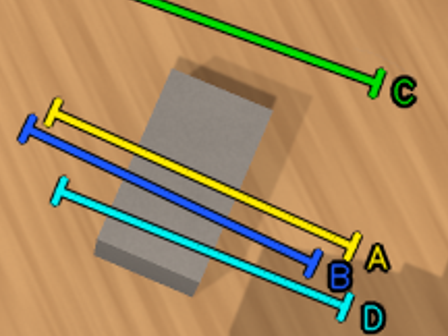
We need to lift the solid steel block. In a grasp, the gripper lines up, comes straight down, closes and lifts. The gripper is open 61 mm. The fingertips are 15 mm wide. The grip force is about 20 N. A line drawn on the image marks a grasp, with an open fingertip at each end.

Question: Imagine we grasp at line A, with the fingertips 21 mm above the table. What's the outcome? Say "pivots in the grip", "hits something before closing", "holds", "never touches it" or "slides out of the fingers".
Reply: never touches it
